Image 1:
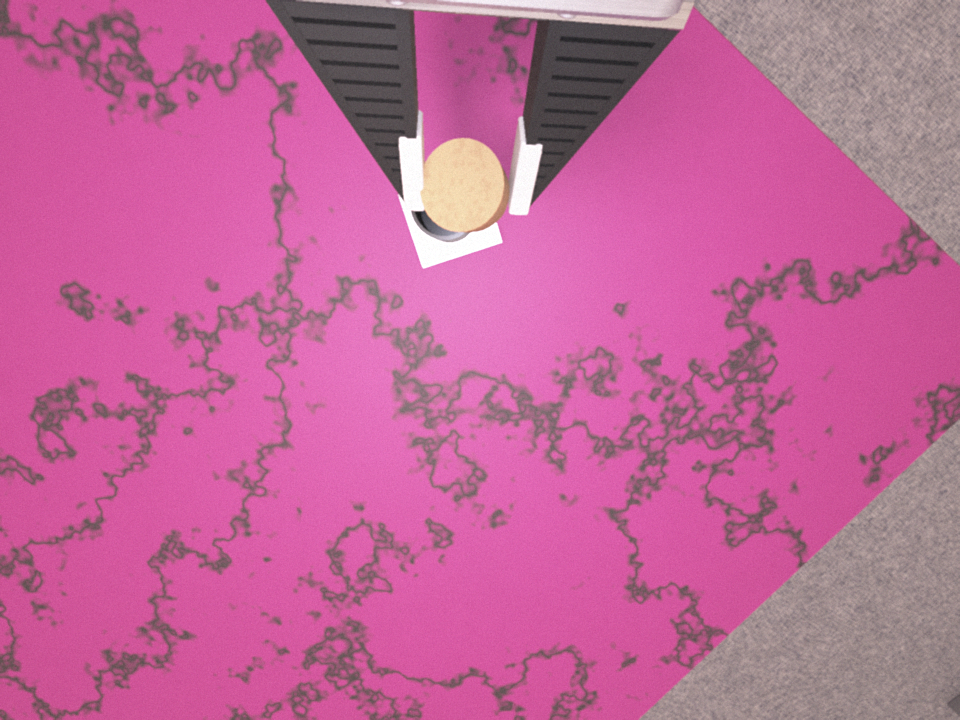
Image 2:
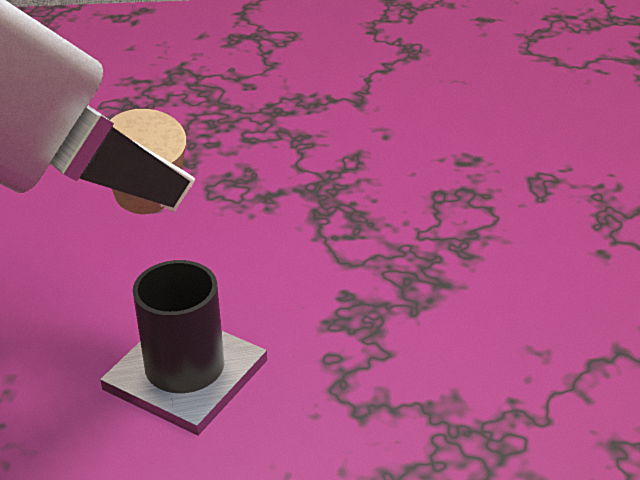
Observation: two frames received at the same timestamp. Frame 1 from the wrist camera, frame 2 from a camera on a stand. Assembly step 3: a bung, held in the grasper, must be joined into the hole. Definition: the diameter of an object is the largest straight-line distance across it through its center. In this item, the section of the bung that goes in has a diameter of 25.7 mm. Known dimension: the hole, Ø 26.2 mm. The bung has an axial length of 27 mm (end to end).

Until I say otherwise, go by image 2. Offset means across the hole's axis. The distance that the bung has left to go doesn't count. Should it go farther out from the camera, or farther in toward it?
Farther in toward the camera, 15 mm.
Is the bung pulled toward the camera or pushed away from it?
pushed
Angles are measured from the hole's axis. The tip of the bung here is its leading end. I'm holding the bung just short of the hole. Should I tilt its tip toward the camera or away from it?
Toward the camera.
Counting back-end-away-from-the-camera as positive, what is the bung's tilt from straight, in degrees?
-13.7 degrees
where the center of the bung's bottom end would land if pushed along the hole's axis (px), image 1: (481,208)
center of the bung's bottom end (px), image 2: (143,192)
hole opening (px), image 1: (443,204)
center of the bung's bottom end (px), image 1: (481,199)
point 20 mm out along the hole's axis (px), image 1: (439,198)
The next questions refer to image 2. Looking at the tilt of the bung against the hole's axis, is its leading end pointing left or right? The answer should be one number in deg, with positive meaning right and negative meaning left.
-5.9
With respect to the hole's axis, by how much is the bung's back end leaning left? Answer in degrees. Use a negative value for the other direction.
-5.9
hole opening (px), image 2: (175,286)
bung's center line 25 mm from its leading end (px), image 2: (143,141)
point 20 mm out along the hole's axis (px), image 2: (169,242)
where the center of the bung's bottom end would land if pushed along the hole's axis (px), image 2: (152,262)
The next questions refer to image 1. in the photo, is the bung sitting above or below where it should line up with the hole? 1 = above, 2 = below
2
